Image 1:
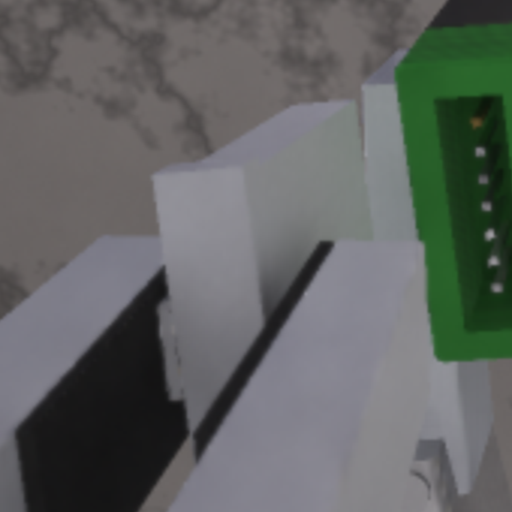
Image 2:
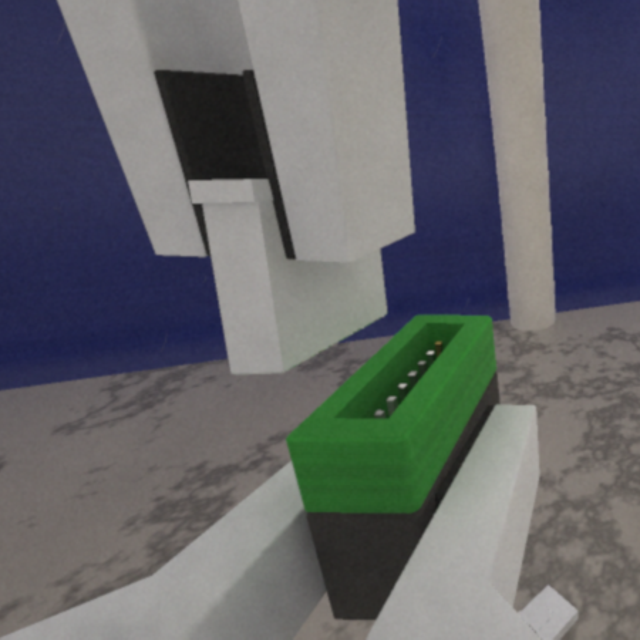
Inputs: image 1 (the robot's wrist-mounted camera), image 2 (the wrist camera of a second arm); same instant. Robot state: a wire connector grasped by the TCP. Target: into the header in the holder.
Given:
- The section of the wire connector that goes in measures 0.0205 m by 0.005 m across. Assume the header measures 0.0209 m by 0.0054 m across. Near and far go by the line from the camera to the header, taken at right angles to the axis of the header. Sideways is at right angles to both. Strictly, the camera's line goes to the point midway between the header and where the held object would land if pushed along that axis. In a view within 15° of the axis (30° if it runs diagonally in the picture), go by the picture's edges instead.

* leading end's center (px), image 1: x=342, y=228
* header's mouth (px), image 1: x=483, y=216
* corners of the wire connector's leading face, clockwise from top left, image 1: x=294, y=104, x=356, y=98, x=390, y=351, x=328, y=356
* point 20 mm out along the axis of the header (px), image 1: x=418, y=384
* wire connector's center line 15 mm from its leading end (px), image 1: x=252, y=319
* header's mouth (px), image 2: x=410, y=362
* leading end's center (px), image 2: x=323, y=340
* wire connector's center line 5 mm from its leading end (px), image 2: x=318, y=299
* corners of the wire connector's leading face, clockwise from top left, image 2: x=231, y=376, x=351, y=316, x=387, y=315, x=283, y=374
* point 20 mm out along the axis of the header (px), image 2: x=383, y=194
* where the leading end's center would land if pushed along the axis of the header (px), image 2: x=327, y=357
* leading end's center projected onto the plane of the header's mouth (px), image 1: x=352, y=213
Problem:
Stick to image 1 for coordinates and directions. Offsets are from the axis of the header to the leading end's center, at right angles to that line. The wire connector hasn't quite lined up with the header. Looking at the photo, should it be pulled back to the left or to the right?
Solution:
It should be pulled back to the right.
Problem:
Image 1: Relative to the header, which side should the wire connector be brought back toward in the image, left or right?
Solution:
Right
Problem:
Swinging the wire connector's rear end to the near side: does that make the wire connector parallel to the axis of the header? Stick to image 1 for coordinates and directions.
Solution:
no
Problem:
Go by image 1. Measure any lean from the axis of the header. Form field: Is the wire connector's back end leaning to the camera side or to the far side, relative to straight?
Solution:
The back end leans 6.6° to the camera side.
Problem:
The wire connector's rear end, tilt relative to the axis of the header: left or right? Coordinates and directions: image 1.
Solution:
left
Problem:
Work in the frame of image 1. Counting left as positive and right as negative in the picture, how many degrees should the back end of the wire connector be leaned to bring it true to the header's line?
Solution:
-6.0°
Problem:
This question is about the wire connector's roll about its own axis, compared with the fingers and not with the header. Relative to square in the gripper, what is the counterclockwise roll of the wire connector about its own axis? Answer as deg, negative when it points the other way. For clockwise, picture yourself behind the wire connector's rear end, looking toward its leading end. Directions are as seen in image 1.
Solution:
7.4
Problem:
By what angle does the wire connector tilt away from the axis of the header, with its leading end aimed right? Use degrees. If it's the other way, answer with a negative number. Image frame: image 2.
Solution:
-3.3
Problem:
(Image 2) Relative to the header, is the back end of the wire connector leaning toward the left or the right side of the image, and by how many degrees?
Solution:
Toward the right side, 3.3 degrees
